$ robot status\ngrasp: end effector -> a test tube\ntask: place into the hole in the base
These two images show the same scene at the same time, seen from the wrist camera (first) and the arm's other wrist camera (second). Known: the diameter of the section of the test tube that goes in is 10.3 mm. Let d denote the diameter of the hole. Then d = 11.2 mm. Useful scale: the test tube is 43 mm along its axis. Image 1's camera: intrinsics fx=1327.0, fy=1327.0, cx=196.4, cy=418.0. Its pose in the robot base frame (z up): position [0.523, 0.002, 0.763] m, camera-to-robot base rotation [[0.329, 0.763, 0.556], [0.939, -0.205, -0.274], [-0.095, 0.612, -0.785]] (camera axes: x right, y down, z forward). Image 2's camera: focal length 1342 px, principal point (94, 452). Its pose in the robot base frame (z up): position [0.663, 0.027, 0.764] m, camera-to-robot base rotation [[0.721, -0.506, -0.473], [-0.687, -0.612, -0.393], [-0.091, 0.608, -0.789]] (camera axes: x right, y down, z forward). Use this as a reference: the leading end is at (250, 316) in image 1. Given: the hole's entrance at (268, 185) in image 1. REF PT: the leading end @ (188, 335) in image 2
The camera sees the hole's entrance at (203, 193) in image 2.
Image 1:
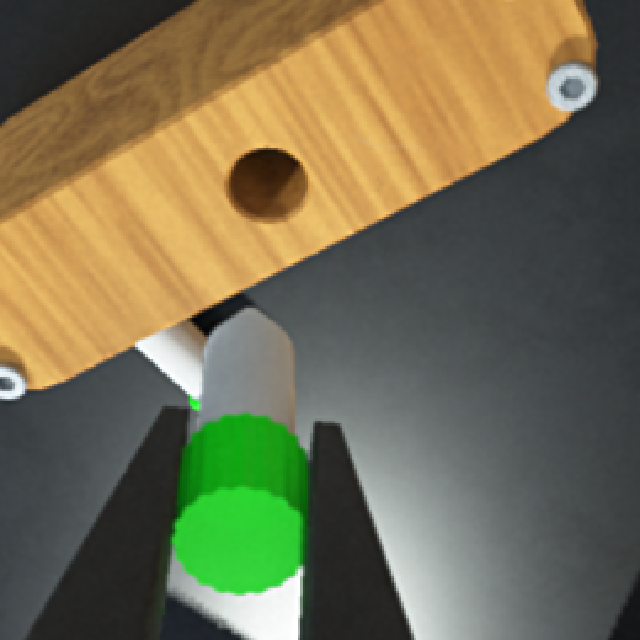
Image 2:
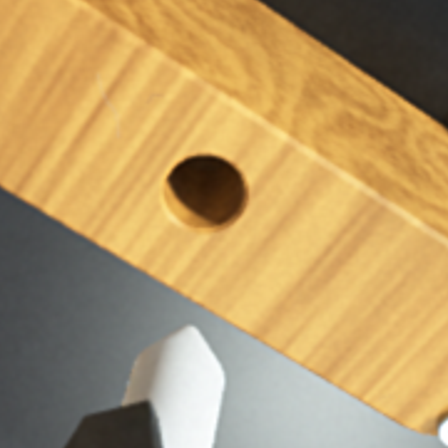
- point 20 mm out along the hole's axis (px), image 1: (259, 258)
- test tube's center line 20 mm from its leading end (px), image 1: (246, 407)
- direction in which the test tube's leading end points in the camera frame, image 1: [0.05, -0.55, 0.84]
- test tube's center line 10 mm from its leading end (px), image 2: (176, 382)
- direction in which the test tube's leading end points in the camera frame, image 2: [0.18, -0.60, 0.78]
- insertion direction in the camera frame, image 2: [0.09, -0.61, 0.79]
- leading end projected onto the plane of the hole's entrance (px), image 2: (197, 197)
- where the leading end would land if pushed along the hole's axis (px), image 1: (266, 178)

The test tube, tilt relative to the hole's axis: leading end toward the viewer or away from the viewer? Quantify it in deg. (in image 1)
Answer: 5° away

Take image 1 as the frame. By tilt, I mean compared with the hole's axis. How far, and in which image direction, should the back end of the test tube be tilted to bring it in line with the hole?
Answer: 2° to the left

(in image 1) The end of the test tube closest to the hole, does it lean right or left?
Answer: It leans left.

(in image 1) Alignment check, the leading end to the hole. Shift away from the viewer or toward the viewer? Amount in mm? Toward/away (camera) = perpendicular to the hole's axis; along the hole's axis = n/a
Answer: 1.0 mm away

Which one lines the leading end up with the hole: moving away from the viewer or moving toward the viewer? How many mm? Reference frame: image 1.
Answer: 1.0 mm away
